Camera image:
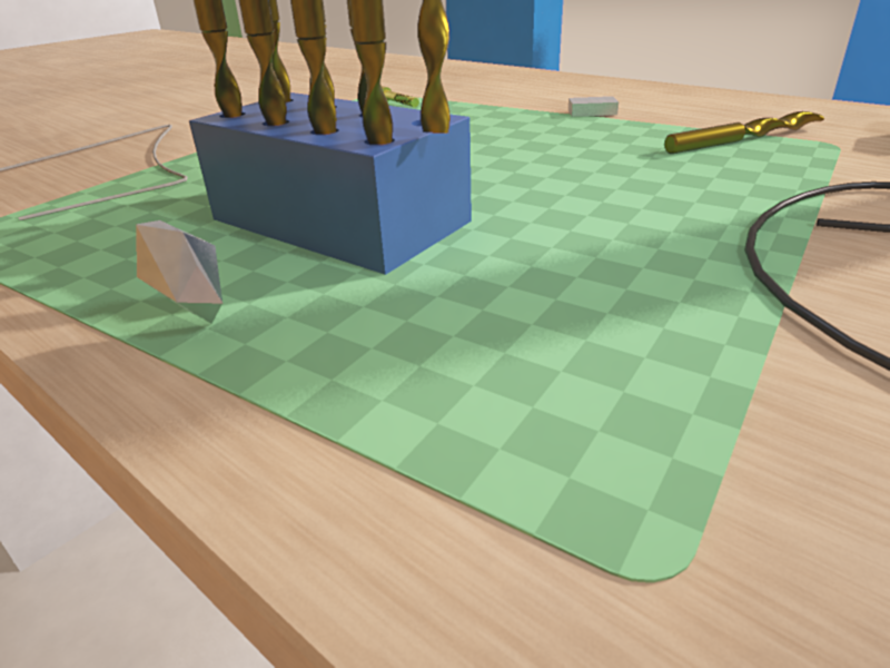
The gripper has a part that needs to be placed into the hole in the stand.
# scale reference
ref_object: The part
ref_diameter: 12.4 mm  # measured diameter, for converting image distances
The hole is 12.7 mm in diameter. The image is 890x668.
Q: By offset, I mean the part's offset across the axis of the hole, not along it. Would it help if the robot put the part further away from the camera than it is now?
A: Yes
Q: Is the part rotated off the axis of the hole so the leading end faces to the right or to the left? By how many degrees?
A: Left, 1°
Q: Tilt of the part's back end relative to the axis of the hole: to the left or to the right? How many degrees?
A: Right, 1°
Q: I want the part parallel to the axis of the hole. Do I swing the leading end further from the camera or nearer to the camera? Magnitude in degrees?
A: Further, 9°
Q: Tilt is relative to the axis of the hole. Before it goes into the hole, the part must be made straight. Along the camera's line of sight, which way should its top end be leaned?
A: Toward the camera
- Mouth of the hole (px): (425, 122)
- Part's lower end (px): (435, 132)
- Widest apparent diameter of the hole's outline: 28 px
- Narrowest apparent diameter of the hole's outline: 7 px
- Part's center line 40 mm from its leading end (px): (432, 23)
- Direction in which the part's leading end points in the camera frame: [0.02, 0.92, 0.40]
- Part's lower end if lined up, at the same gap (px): (425, 117)
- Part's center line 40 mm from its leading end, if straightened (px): (430, 24)
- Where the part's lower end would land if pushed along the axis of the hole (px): (435, 138)
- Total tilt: 9°
